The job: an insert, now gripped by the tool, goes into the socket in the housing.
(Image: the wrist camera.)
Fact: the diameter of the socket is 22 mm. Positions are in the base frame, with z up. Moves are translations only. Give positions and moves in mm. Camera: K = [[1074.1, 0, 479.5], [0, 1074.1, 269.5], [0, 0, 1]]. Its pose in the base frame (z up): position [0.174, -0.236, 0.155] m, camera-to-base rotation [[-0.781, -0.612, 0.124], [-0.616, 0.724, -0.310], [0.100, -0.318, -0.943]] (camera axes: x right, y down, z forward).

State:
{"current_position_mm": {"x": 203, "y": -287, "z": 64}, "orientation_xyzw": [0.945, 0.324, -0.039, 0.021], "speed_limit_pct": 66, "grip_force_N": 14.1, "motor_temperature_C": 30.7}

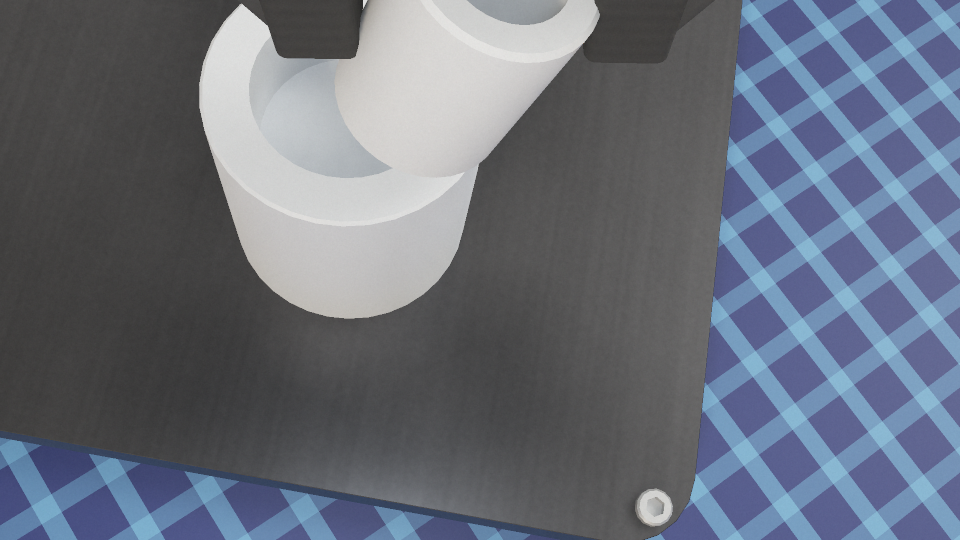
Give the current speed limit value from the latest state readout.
66%

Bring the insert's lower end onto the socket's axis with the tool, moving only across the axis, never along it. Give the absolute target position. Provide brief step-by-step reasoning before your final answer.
Now at {"x": 203, "y": -287, "z": 64}
Move by {"x": 9, "y": 1, "z": 0}
x: 203 + 9 = 212
y: -287 + 1 = -286
z: 64 + 0 = 64
Answer: {"x": 212, "y": -286, "z": 64}

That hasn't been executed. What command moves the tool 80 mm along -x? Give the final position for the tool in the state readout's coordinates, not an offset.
{"x": 123, "y": -287, "z": 64}
